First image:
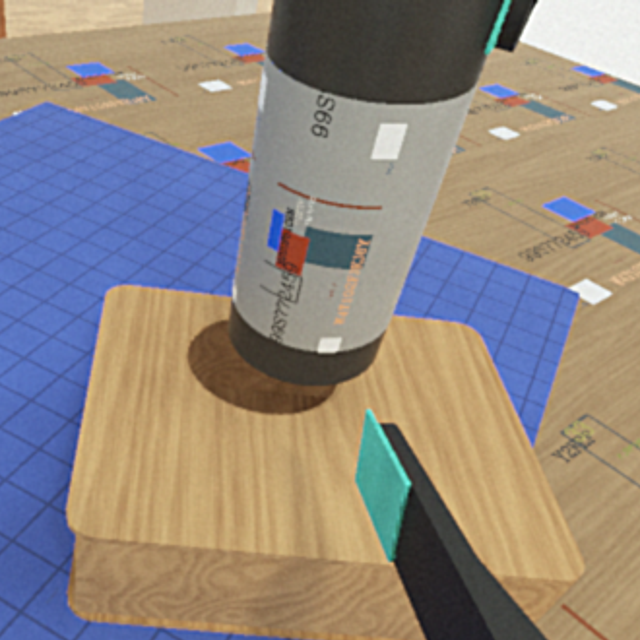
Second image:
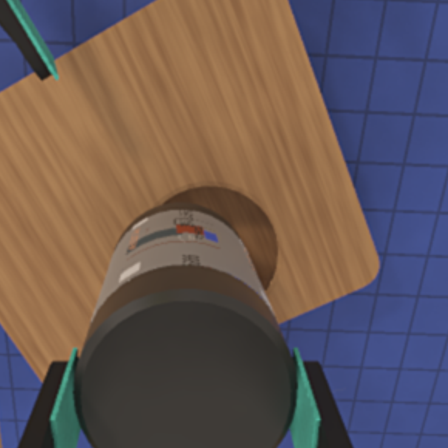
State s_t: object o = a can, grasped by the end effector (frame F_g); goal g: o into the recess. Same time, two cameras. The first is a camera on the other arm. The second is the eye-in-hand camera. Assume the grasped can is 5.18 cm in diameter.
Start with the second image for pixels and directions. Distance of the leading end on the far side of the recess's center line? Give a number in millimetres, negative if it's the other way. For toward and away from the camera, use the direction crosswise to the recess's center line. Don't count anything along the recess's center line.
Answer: -0.5

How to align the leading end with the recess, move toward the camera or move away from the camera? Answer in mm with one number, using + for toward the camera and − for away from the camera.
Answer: -0.5

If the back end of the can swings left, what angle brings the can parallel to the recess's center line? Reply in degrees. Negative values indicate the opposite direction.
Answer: 1

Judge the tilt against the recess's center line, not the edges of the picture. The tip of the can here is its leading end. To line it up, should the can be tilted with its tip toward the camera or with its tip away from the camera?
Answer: Tilt it 5° with its tip toward the camera.

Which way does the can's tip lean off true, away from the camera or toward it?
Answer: Away

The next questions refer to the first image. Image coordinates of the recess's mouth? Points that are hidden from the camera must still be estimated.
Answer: x=263, y=360

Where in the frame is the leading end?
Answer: x=301, y=337

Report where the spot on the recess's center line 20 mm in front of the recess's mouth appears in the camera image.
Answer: x=275, y=314

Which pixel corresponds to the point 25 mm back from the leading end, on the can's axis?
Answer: x=317, y=276

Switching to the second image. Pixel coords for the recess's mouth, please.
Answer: x=208, y=258

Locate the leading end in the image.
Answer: x=180, y=271

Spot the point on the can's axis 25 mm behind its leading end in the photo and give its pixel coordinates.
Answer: x=181, y=291

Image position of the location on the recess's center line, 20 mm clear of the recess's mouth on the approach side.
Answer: x=210, y=276

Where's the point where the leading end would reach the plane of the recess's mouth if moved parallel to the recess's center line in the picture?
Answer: x=180, y=258

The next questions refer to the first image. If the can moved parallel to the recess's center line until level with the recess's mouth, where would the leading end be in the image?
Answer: x=291, y=371
